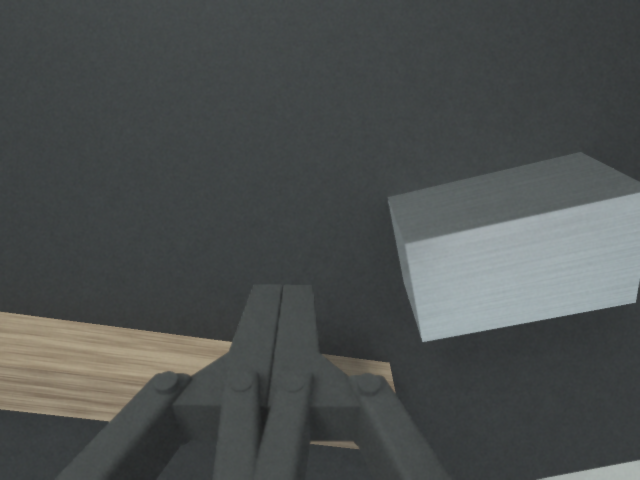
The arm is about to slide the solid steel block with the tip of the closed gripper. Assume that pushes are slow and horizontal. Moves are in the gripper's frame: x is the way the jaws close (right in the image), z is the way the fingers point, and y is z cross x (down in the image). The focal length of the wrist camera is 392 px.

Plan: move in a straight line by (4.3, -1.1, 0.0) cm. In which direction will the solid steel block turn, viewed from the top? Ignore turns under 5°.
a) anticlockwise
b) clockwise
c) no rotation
c
